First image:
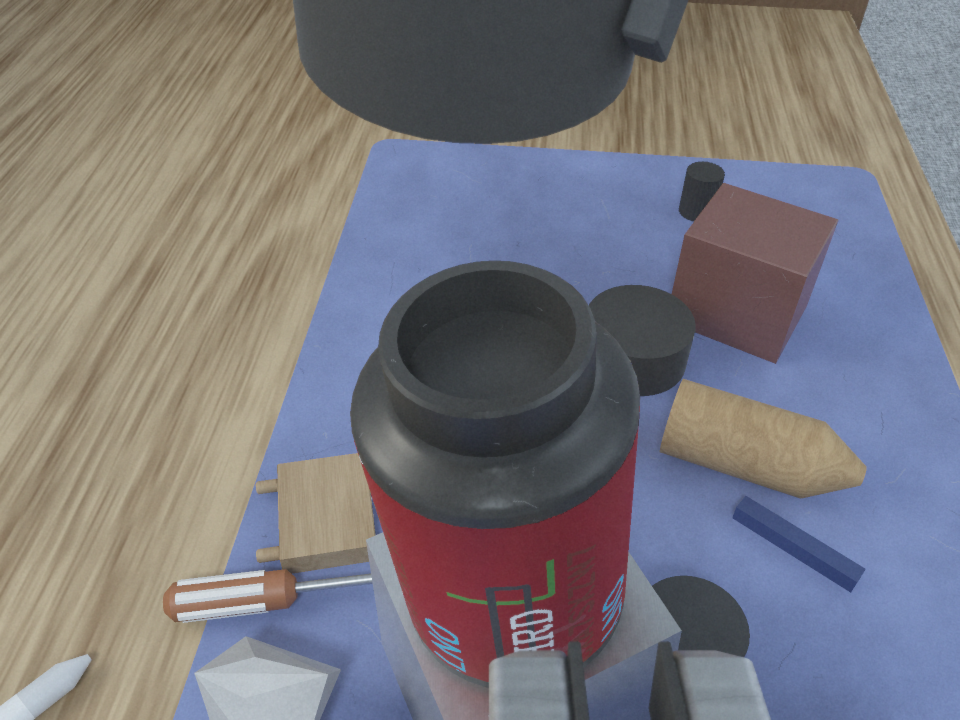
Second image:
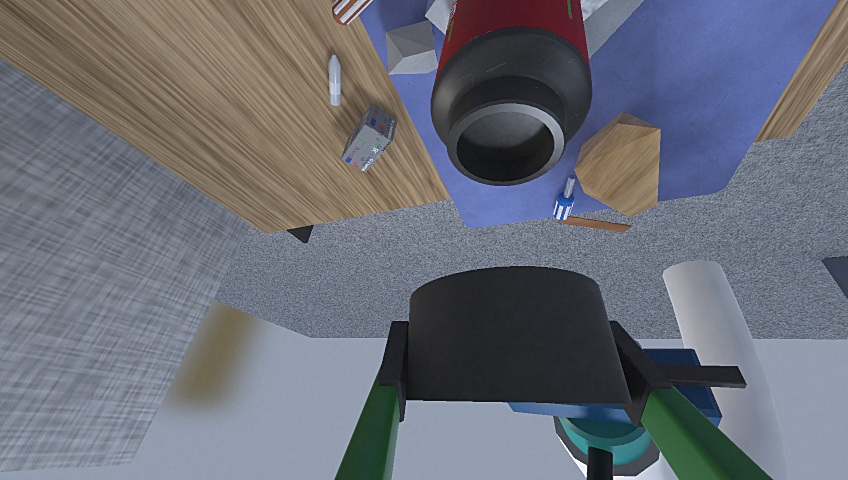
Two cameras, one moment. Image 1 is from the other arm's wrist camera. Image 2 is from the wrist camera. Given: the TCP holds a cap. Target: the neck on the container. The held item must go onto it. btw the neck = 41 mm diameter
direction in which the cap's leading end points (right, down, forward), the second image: [0.01, -0.88, 0.47]
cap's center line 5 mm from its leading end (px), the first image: (468, 9)

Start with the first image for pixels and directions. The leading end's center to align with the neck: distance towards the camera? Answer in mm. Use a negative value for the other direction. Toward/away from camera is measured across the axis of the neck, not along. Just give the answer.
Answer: +2.2

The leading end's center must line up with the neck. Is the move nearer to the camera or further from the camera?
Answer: nearer
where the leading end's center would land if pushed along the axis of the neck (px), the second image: (506, 145)
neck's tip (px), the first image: (486, 330)
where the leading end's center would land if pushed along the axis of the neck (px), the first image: (495, 320)
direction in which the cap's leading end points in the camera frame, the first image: [-0.06, 0.63, 0.78]
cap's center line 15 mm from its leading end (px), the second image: (505, 362)
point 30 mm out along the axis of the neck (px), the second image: (499, 223)
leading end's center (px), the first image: (467, 42)

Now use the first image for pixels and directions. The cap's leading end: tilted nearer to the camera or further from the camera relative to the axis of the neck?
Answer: further

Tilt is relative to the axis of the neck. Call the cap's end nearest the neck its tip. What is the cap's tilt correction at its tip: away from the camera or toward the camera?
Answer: The tip needs 4° toward the camera.
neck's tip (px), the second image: (503, 151)

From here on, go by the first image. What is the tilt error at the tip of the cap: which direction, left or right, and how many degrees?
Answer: Left, 8°
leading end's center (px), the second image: (498, 300)

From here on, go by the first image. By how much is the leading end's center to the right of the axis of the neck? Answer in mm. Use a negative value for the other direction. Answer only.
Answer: +2.0

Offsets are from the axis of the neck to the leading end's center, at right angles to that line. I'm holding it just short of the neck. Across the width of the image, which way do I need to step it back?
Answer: To the left.

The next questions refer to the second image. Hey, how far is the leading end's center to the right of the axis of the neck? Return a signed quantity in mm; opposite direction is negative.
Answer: +1.0

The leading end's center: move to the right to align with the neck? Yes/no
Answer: no

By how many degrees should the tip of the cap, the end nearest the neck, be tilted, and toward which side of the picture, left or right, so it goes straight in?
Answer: 9° to the right

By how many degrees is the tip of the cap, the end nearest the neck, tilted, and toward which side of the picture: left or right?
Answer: 9° to the left

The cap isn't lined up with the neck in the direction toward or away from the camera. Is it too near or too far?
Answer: Too near

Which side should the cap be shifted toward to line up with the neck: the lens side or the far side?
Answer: the far side
